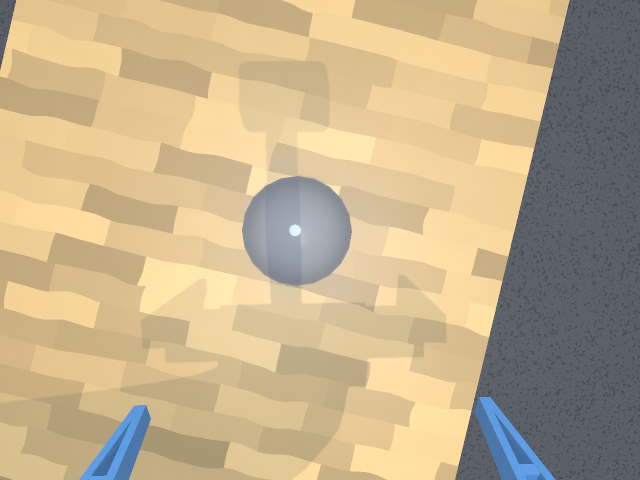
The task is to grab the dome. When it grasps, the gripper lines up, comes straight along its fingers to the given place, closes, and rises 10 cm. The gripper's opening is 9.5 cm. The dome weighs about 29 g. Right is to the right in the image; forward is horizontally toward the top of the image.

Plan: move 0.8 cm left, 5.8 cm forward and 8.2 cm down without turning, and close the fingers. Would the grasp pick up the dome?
Yes.
